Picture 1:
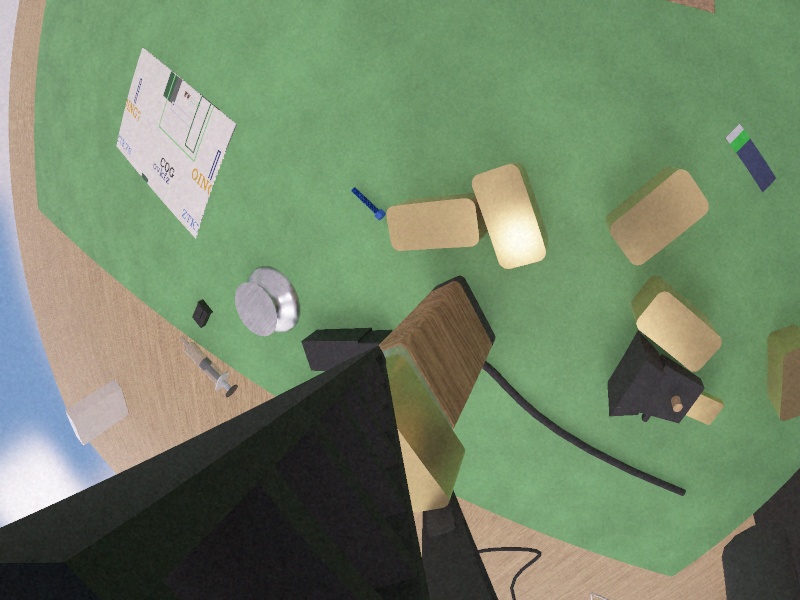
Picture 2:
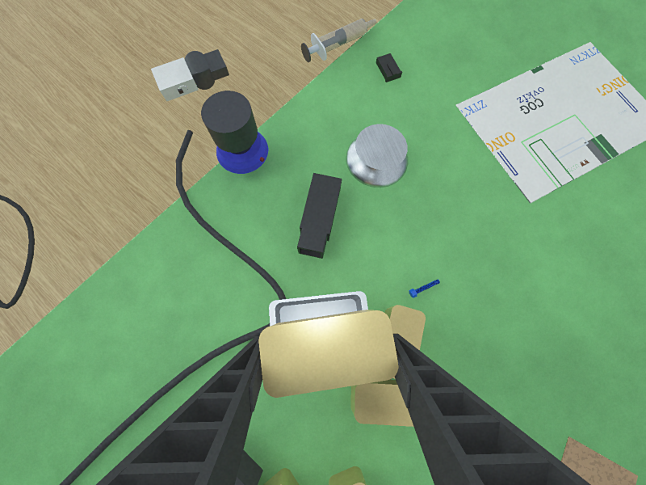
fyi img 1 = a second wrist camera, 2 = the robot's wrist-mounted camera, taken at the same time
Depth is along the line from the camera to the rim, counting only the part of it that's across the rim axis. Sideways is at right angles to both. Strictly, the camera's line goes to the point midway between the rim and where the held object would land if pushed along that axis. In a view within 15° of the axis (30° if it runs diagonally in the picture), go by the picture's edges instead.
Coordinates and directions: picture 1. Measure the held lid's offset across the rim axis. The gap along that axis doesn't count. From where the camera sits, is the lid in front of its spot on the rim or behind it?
in front
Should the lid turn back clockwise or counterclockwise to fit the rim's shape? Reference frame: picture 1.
clockwise
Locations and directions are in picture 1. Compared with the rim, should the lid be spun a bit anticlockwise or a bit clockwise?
clockwise
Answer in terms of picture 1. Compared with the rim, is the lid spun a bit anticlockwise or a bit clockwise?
anticlockwise
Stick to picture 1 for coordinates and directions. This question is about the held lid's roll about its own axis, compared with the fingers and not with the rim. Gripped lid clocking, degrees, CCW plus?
+7.2°
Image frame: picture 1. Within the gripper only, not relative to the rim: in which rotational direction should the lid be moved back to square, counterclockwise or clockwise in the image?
Clockwise
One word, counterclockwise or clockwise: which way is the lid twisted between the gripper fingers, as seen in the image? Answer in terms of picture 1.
counterclockwise
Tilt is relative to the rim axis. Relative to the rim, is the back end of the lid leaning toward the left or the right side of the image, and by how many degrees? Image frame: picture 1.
Toward the right side, 3.1 degrees
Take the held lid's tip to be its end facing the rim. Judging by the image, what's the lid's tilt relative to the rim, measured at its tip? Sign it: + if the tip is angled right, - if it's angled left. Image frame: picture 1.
-3.1°
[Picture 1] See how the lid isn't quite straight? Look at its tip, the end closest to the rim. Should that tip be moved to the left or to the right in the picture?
Right
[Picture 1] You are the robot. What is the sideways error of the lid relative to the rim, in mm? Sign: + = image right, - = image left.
+4.7 mm
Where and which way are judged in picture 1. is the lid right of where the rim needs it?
yes
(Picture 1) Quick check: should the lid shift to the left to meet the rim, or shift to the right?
It should shift to the left.
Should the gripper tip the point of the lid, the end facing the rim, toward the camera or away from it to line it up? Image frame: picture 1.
Toward the camera
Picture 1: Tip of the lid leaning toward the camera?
No
